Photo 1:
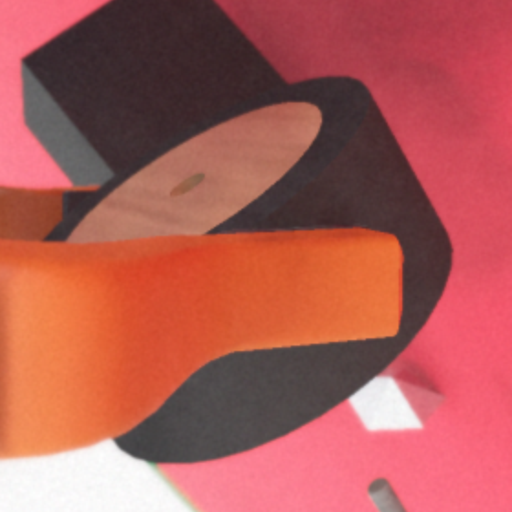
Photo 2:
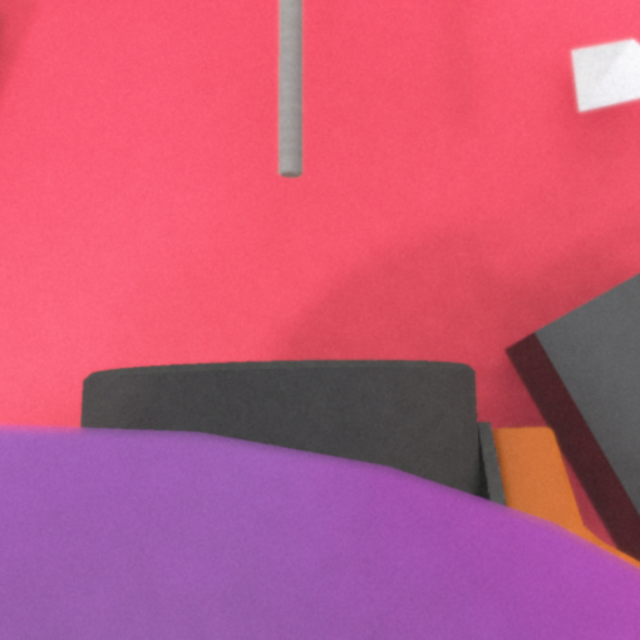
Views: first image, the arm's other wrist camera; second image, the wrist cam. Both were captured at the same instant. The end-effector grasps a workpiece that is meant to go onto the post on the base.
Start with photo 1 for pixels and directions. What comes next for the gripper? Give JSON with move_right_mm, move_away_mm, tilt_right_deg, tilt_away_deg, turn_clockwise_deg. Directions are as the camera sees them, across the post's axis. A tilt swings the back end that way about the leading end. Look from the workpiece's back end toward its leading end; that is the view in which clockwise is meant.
{"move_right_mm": 0.5, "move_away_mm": 0.2, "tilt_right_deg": 0, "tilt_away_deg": 0, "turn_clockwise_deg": 0}
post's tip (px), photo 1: (376, 484)
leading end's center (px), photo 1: (275, 327)
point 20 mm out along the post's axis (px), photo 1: (300, 360)
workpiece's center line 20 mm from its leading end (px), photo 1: (190, 190)
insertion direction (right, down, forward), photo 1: [0.50, 0.83, 0.24]
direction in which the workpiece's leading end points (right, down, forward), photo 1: [0.50, 0.83, 0.24]
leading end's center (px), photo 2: (289, 371)
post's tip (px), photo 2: (290, 175)
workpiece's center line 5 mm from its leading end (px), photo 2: (289, 412)
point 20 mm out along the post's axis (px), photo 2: (290, 327)
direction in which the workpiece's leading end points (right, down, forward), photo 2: [-0.03, -0.98, 0.17]
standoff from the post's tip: 25 mm
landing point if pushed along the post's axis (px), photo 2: (289, 174)
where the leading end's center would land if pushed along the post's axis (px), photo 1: (373, 487)

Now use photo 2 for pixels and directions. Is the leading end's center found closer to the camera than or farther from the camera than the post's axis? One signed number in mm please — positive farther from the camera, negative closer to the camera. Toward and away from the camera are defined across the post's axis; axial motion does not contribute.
0

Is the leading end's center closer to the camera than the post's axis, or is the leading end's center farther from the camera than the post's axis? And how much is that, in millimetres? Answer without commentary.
0 mm
